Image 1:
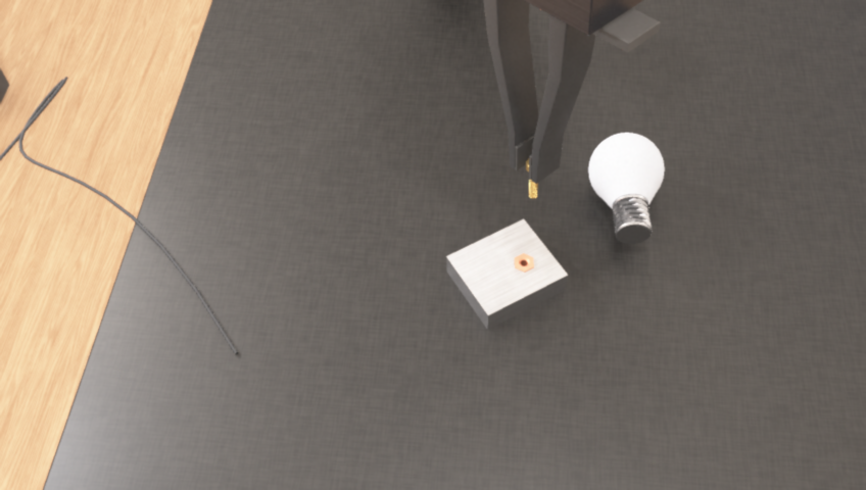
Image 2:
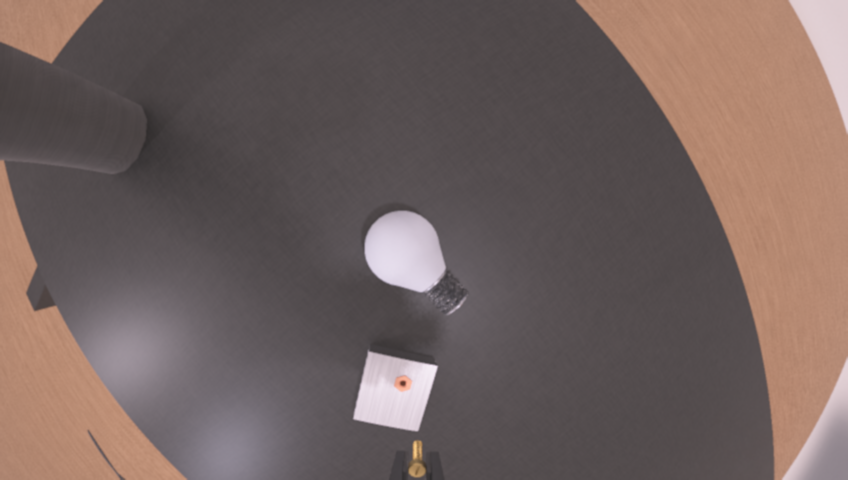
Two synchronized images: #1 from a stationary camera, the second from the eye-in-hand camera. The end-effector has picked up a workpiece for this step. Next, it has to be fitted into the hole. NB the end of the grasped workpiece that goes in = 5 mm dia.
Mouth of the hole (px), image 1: [524, 262]
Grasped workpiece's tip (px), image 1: [533, 195]
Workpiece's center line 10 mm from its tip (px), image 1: [533, 184]
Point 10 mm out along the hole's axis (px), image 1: [524, 253]
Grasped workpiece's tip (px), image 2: [417, 443]
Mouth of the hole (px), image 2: [403, 384]
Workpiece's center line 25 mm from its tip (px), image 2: [417, 467]
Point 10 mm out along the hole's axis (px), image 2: [403, 389]
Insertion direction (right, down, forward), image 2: [-0.10, -0.05, 0.99]
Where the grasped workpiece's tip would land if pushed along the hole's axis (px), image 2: [409, 386]
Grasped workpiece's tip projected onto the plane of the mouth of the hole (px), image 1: [526, 268]
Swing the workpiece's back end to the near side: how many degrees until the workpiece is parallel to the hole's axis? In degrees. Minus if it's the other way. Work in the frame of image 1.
+6.1
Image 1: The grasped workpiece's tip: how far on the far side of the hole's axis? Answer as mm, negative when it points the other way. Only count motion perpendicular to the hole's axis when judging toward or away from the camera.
-5.0
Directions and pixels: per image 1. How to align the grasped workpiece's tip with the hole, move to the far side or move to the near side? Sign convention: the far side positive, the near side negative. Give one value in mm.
+5.0
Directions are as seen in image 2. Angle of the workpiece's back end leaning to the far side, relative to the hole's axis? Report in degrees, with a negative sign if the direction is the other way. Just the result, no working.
-3.8
